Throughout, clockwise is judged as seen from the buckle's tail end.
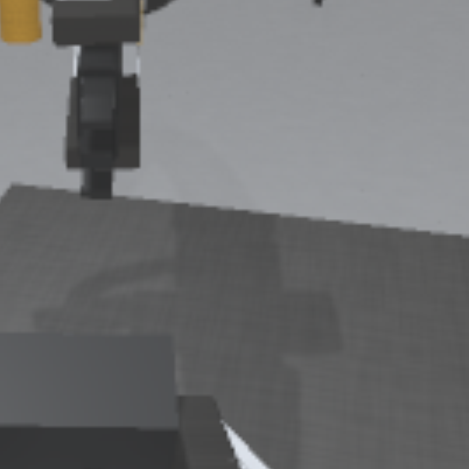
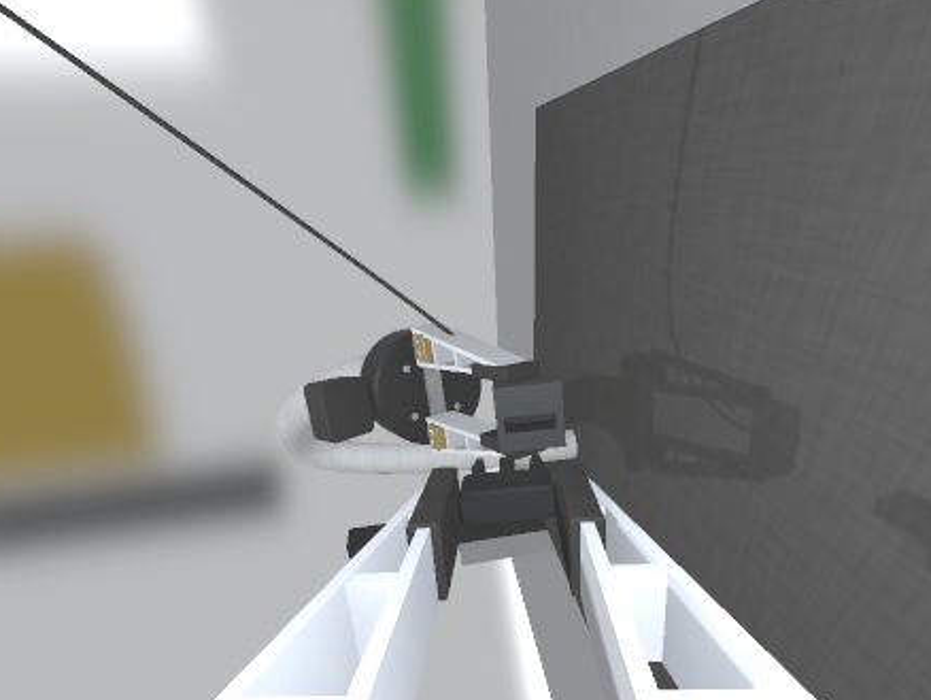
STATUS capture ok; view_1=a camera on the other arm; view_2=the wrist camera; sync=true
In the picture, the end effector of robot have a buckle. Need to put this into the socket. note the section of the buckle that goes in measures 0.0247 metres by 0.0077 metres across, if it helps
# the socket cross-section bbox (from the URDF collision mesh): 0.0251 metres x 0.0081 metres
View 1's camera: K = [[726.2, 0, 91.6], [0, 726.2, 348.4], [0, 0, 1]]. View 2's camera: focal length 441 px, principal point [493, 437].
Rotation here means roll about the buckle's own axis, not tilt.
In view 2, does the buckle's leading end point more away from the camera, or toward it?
away
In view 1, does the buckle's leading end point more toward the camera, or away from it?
toward
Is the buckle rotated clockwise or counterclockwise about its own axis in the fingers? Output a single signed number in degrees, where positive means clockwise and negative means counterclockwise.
-2.9
